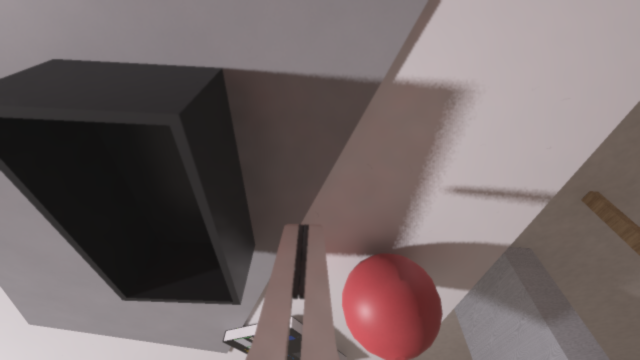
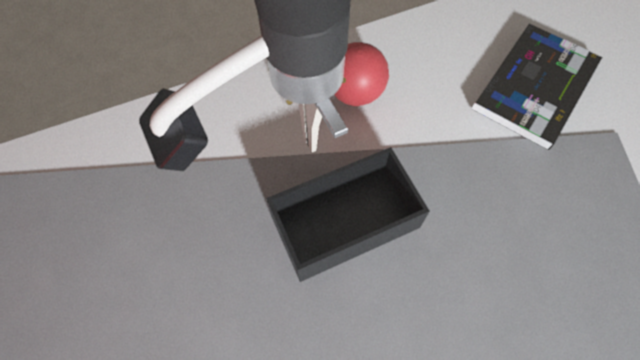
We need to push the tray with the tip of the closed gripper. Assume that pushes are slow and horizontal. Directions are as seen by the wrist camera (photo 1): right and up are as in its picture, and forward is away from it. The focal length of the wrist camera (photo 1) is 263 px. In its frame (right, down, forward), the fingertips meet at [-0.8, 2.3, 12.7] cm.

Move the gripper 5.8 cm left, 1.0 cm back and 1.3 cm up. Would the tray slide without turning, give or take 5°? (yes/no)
no

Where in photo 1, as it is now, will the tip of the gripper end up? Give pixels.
[173, 201]

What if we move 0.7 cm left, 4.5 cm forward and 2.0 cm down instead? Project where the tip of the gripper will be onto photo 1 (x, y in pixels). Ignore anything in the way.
[296, 245]
